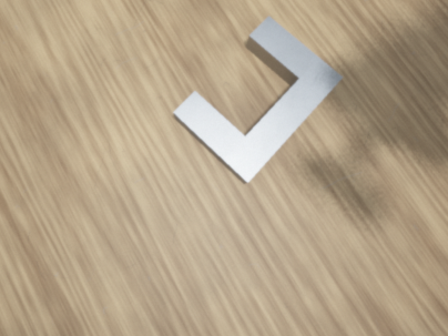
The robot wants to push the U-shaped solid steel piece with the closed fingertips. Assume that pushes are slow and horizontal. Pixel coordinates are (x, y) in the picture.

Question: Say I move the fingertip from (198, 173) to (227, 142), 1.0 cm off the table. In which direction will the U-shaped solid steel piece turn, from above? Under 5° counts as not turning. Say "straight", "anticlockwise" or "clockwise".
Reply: straight
